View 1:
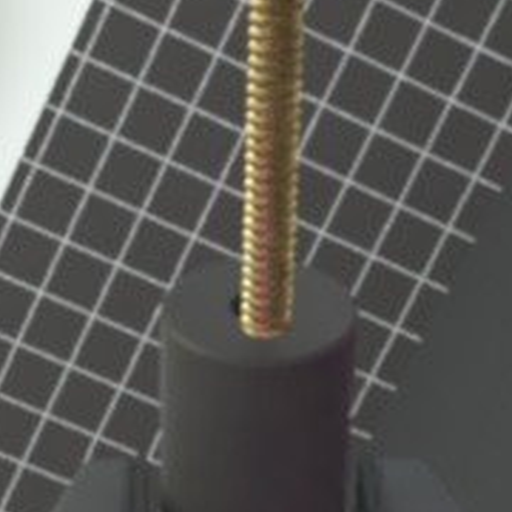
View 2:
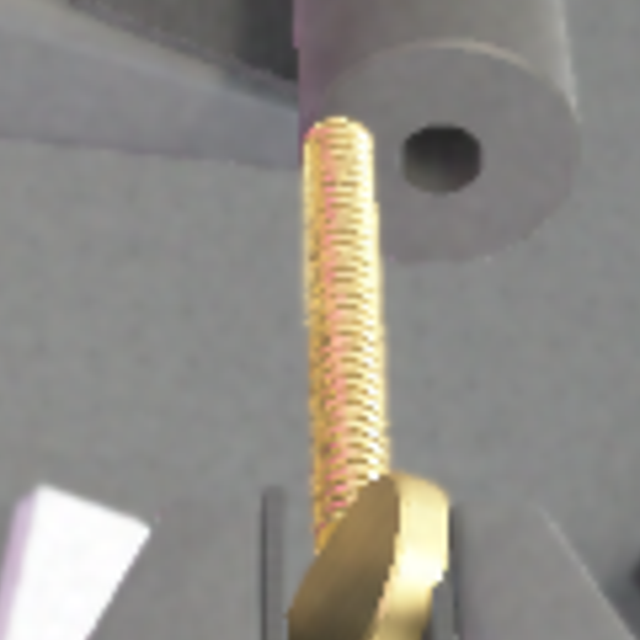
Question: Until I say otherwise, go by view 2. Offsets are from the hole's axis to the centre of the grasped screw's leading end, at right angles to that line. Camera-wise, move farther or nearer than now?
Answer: Farther
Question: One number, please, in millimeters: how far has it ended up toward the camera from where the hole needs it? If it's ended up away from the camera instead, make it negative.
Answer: +3 mm
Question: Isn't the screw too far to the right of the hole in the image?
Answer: No
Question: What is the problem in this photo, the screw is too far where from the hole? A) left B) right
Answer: A
